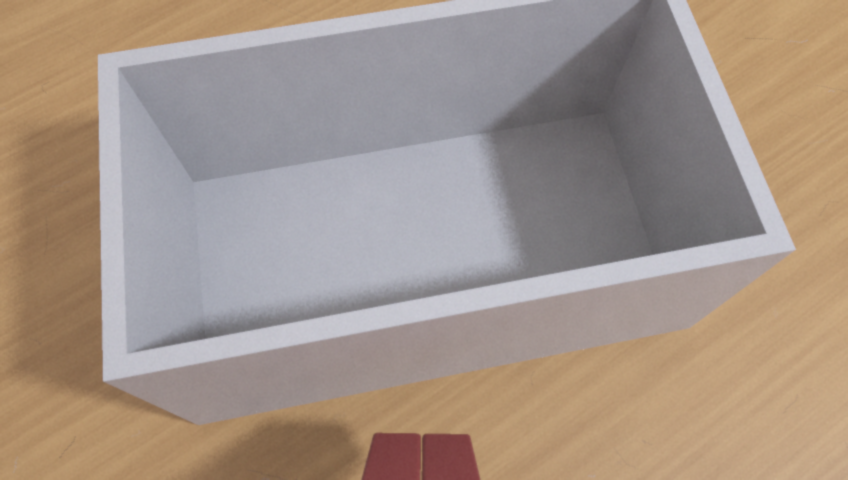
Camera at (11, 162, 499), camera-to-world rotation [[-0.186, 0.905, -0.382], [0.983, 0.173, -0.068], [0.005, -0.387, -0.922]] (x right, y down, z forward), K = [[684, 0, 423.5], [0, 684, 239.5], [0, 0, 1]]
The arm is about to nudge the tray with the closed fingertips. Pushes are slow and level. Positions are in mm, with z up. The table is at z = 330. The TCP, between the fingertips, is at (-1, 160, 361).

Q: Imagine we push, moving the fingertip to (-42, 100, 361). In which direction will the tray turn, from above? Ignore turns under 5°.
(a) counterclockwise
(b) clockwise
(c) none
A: b

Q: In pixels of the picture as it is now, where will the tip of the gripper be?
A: (193, 213)

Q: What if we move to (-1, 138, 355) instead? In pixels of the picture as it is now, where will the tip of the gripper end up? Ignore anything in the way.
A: (316, 437)

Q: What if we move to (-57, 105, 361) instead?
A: (233, 162)
